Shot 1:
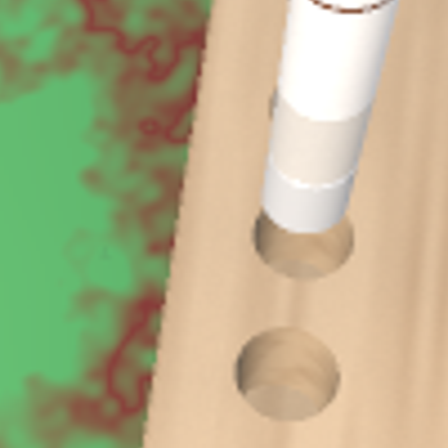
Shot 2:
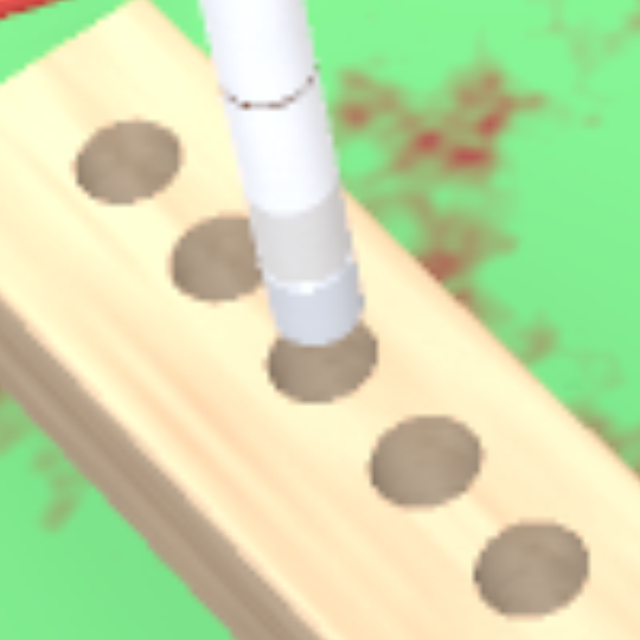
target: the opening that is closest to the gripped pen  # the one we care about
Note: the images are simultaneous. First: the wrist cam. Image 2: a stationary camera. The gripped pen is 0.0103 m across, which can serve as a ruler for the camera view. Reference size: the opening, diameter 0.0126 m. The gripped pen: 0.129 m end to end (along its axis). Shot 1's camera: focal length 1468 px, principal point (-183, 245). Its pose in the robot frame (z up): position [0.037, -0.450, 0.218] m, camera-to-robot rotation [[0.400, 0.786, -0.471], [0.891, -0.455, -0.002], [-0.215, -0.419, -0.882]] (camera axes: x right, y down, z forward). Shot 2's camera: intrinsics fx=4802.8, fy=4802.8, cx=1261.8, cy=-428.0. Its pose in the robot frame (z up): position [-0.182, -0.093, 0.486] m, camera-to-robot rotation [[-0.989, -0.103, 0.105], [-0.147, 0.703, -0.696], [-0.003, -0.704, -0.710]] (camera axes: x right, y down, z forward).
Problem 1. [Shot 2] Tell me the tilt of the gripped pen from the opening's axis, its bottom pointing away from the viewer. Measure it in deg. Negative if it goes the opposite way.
3

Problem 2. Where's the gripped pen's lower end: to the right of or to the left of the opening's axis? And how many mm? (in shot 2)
right, 0.8 mm

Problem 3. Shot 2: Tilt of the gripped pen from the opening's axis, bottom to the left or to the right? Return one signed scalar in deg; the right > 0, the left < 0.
-1

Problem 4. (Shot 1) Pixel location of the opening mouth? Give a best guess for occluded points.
(303, 235)

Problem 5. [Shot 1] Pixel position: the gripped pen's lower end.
(304, 201)

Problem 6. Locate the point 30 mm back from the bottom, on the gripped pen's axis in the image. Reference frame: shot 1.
(331, 63)

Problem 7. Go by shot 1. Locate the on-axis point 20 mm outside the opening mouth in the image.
(316, 163)

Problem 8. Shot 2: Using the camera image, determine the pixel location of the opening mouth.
(322, 358)

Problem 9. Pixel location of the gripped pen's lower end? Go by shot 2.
(318, 311)

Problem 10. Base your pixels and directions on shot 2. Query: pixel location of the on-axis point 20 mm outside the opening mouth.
(297, 251)

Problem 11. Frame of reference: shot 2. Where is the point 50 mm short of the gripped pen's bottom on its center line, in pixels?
(261, 46)

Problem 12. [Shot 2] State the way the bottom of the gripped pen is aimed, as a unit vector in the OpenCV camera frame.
[-0.03, 0.67, 0.74]

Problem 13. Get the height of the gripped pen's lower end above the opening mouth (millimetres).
8.9 mm

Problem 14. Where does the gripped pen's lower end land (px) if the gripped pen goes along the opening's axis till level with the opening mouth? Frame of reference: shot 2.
(330, 357)

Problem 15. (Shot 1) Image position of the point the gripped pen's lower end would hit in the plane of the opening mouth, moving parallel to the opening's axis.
(298, 231)
